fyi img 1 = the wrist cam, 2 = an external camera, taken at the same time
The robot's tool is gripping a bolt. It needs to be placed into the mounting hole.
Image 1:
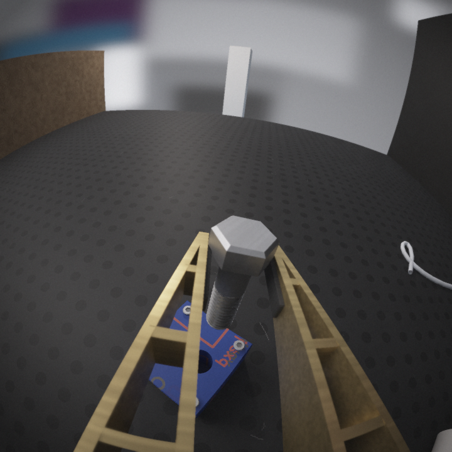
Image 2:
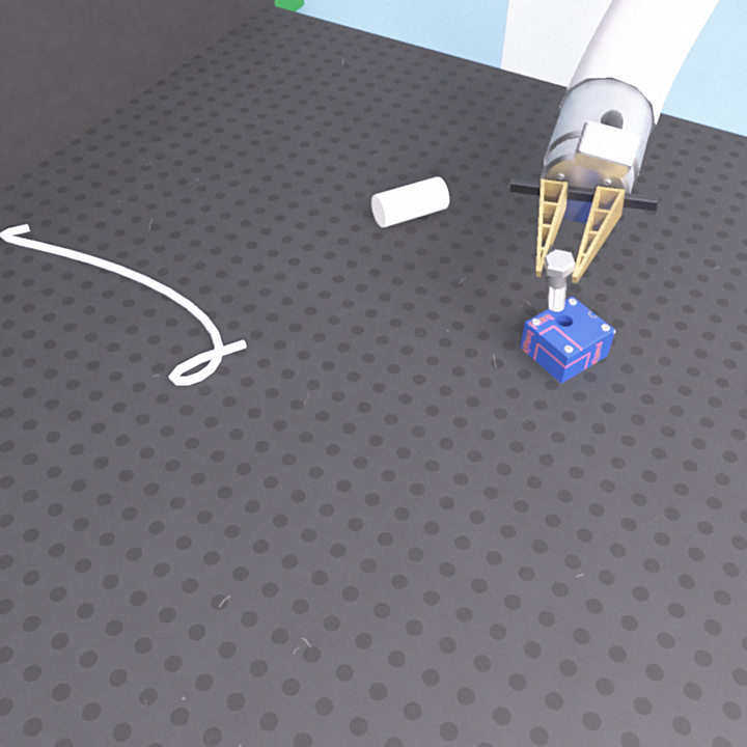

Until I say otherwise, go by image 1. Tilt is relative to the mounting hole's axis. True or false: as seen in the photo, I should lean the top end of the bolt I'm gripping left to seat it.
True
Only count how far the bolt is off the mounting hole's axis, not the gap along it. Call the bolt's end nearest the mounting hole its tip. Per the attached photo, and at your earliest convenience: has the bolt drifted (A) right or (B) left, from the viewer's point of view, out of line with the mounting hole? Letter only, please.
A
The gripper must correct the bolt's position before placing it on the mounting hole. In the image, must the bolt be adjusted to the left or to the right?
To the left
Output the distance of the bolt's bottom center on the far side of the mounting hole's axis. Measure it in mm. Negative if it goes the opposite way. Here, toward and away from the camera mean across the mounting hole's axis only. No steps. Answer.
13.4
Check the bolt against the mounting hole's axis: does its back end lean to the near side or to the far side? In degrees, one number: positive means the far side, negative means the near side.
6.2
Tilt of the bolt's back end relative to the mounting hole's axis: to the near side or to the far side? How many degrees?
Far side, 6.2 degrees
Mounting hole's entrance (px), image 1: (199, 361)
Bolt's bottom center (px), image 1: (219, 319)
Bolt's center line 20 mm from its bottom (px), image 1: (228, 291)
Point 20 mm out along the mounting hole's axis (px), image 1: (199, 349)
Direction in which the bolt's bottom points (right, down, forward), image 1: [-0.20, 0.82, 0.53]
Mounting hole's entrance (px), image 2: (564, 320)
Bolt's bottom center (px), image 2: (556, 305)
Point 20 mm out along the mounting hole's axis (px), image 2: (569, 301)
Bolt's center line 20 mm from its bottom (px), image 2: (557, 286)
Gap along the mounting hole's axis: 24.6 mm
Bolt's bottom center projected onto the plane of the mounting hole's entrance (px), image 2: (550, 329)
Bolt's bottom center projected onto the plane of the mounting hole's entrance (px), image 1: (215, 339)
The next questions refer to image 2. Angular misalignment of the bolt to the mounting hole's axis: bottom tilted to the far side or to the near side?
Far side
